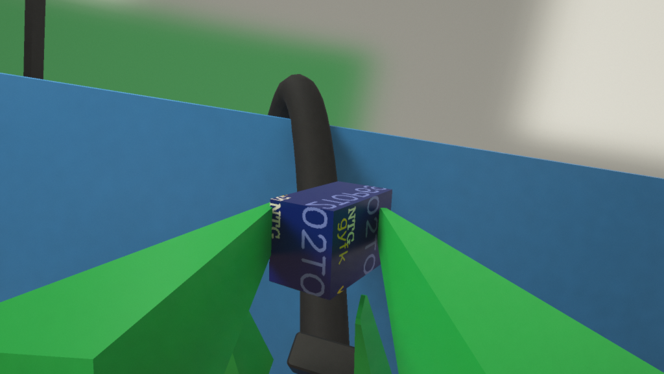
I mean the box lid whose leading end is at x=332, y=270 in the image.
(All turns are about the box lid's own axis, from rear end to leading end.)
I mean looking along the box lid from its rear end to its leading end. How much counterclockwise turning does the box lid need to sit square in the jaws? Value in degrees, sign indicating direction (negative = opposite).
30
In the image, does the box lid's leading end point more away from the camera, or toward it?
away
